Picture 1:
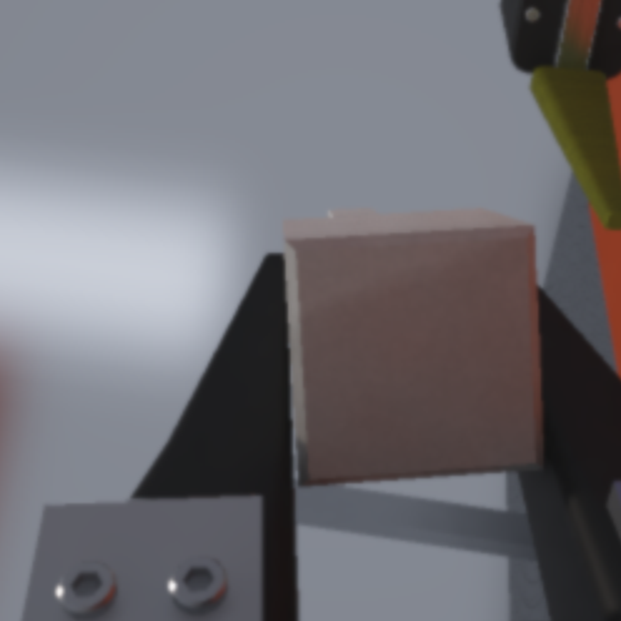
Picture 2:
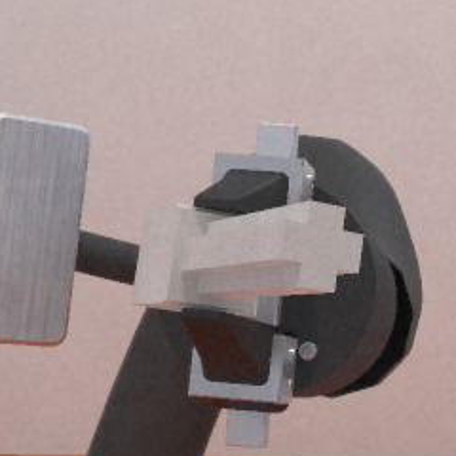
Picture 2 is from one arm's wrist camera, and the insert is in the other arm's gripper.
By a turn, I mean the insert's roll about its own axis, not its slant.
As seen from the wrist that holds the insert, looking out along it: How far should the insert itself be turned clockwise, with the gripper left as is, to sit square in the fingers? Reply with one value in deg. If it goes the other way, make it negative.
2

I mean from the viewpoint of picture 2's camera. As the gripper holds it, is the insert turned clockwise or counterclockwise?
Clockwise

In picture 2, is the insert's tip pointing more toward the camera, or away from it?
Toward

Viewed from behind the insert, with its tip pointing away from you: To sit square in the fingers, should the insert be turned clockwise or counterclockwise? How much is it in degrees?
Clockwise, 2°
